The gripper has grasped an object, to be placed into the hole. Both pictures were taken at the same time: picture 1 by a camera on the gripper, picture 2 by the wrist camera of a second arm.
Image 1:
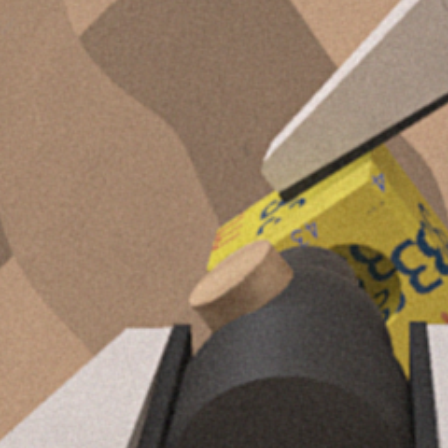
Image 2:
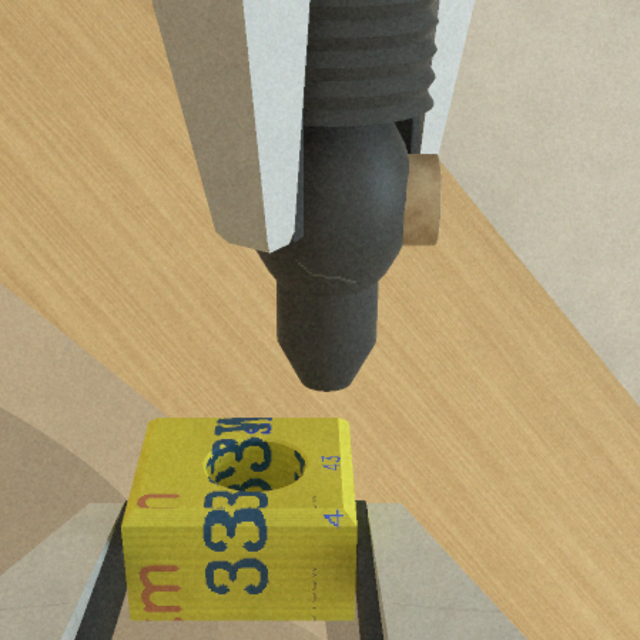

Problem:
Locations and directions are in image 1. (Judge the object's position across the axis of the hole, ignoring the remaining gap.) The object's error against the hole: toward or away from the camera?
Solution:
Toward
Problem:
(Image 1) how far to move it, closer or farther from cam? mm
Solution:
farther, 7 mm
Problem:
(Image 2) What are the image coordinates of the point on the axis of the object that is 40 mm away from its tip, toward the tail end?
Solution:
(330, 41)
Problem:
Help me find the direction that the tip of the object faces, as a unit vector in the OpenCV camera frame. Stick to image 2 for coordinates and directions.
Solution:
[0.00, 0.88, 0.48]
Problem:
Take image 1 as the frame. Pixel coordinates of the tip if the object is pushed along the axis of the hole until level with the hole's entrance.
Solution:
(312, 236)
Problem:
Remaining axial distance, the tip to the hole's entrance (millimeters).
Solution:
12 mm
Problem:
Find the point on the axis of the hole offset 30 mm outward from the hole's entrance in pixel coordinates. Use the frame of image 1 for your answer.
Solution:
(348, 402)
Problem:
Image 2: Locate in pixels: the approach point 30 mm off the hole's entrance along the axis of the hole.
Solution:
(250, 241)
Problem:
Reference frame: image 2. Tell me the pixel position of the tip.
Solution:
(326, 379)
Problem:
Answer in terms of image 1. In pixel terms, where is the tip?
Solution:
(308, 274)
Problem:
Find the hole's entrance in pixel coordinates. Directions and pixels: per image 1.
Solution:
(351, 291)
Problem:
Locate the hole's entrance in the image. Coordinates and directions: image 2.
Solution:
(255, 463)
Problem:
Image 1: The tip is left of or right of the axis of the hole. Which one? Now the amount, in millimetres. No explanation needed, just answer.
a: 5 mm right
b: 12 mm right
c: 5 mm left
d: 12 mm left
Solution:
c
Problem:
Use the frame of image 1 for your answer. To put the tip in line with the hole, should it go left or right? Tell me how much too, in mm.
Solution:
Right, 5 mm
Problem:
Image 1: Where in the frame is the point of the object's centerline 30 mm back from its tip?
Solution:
(297, 394)
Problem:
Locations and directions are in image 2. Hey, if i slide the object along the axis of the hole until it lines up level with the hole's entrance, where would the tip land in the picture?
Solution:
(325, 464)
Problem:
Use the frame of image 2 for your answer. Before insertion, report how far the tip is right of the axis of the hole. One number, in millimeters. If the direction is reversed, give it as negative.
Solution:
9
